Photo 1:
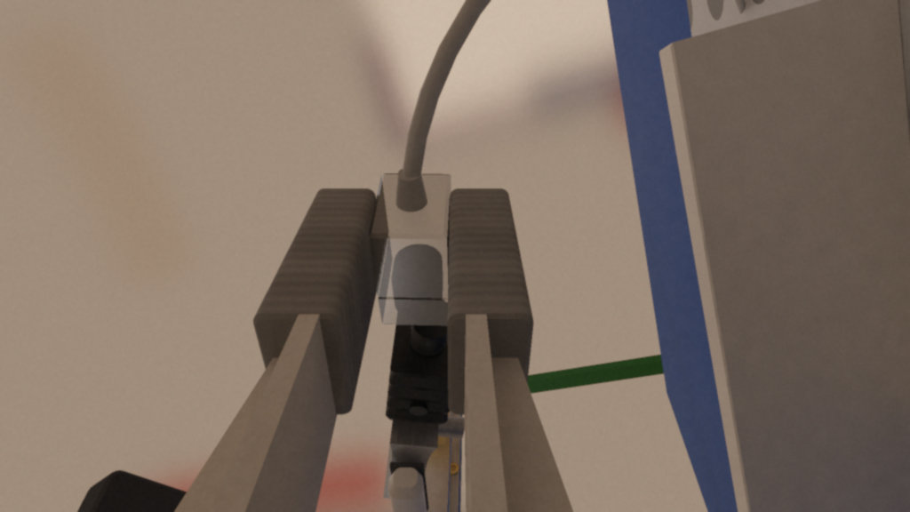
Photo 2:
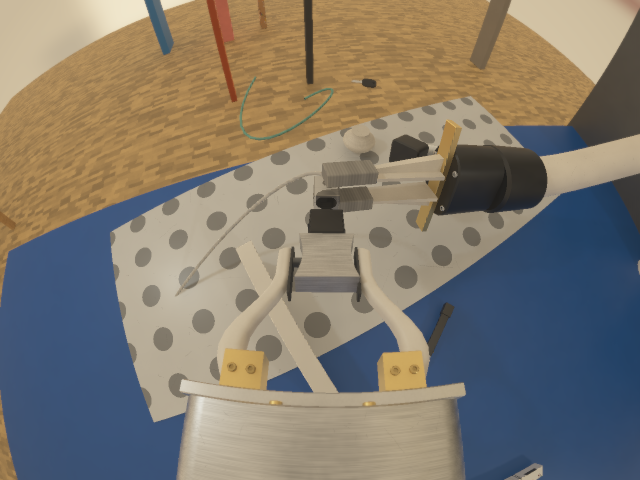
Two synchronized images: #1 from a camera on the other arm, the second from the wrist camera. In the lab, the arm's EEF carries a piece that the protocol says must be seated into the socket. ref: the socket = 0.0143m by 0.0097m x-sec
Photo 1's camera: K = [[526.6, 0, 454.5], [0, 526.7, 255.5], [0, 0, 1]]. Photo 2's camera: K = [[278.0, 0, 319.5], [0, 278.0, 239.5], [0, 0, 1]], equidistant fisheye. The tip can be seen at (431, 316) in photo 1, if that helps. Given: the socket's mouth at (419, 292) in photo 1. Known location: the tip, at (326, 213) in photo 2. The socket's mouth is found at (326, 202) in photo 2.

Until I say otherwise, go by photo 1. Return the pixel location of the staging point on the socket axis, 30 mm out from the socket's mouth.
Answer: (425, 371)
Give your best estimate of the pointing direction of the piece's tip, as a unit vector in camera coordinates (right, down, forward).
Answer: [0.14, -0.70, -0.70]
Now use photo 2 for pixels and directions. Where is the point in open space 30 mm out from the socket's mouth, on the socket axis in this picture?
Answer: (326, 234)
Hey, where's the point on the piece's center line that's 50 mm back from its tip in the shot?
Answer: (326, 265)
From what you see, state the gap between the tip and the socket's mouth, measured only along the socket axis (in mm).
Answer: 8.0 mm
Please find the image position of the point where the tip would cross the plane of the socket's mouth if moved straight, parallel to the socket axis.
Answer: (326, 205)
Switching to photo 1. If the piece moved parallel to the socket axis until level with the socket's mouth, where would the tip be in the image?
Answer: (429, 292)
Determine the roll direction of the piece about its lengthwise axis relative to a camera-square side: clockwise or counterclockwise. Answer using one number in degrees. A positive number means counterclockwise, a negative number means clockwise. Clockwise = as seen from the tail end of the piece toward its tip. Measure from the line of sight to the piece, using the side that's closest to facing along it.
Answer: -4.5
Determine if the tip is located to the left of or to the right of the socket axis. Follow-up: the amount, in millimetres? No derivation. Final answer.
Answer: right, 2.2 mm
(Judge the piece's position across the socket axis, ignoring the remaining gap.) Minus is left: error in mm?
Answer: 2.2 mm
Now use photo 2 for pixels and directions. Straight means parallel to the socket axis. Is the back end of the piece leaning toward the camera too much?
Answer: Yes
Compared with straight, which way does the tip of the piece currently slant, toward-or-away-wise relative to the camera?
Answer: Away from the camera
